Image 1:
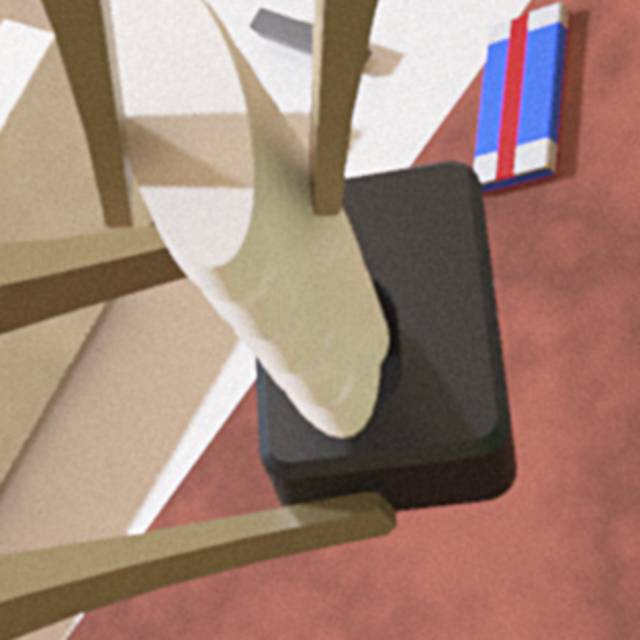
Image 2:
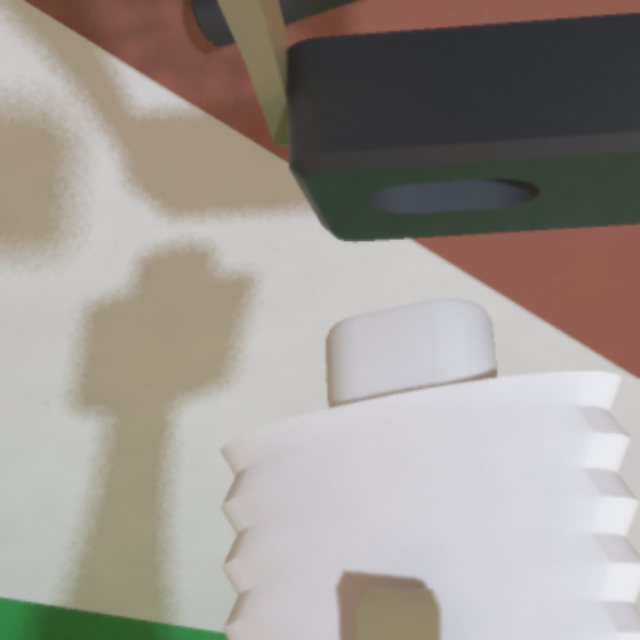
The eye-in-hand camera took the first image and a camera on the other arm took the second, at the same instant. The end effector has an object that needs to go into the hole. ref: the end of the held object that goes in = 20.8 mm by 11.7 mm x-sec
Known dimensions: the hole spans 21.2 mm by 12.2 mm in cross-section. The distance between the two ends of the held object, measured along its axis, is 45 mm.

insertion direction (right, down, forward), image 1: [0.27, 0.44, 0.86]
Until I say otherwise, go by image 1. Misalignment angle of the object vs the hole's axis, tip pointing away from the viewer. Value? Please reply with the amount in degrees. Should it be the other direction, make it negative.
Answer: -5.5
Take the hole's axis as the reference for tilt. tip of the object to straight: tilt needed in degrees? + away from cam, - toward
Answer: +5.5°
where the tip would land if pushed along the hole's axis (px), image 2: x=402, y=199
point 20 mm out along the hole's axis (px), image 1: x=332, y=264
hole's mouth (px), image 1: x=355, y=342
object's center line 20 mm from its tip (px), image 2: x=419, y=480
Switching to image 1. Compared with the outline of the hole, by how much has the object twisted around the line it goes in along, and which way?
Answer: Anticlockwise, 12.3°.
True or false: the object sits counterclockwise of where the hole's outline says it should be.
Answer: True.
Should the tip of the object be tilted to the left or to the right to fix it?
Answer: The tip should be tilted to the left.
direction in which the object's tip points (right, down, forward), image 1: [0.48, 0.45, 0.76]
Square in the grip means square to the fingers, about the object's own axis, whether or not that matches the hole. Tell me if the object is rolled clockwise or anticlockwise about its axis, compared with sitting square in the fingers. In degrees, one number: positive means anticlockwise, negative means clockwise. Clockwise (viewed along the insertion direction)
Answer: 11.0
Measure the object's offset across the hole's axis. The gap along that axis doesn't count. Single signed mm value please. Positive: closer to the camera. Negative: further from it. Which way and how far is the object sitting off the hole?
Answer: 6
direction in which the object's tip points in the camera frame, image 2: [-0.06, -0.91, 0.41]
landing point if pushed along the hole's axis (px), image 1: x=355, y=382
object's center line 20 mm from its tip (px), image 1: x=274, y=237
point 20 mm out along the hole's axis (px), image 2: x=460, y=355
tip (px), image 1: x=337, y=322
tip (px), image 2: x=407, y=325
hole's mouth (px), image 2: x=454, y=196
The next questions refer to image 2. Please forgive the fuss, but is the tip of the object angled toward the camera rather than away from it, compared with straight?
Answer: No
